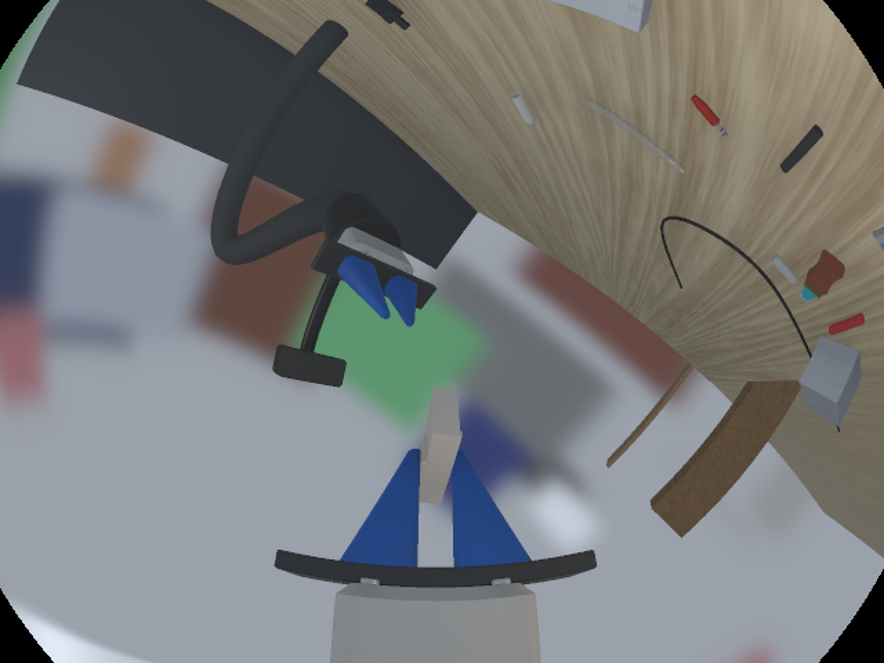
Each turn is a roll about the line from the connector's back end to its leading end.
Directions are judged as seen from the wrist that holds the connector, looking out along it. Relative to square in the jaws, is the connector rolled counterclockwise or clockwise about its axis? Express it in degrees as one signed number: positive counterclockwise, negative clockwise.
-9
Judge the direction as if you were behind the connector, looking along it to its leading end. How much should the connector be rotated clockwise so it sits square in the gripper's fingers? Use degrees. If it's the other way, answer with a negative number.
-9
